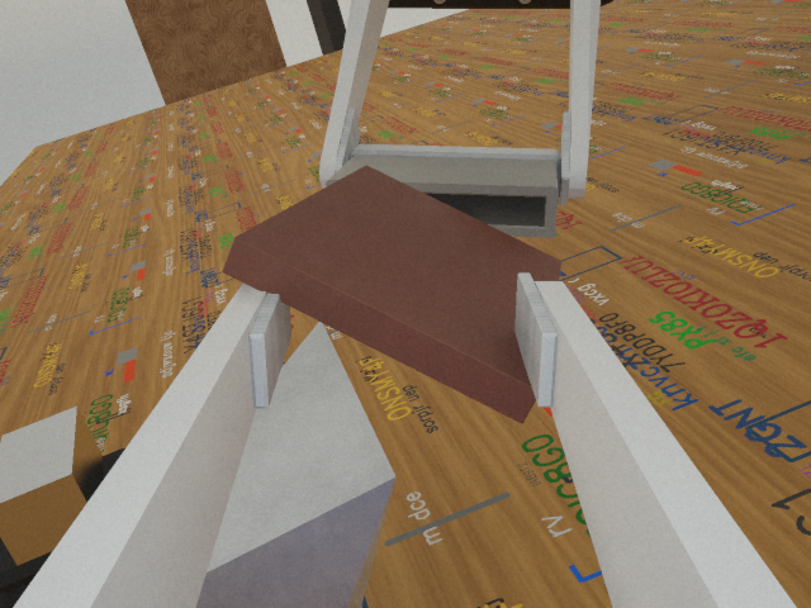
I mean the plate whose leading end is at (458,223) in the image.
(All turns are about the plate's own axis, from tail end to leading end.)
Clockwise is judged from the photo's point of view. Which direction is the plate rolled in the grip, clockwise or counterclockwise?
Clockwise
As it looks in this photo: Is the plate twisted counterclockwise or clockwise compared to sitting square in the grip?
Clockwise
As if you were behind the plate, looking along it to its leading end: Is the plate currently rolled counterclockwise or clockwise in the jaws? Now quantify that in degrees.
24° clockwise
